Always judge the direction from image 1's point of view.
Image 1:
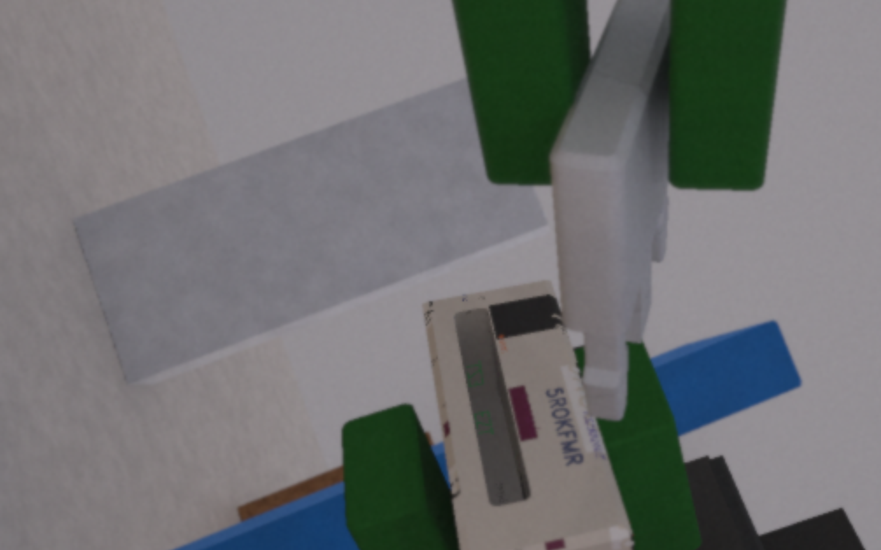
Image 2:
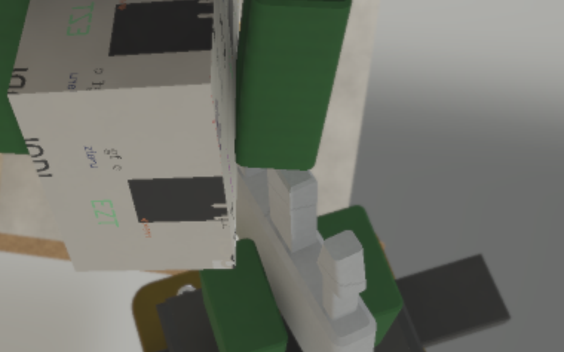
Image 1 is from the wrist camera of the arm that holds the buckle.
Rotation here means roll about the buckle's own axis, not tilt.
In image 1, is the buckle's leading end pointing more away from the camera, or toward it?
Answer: Away
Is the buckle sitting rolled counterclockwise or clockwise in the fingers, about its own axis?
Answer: Clockwise
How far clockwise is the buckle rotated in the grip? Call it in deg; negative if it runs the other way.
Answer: 8
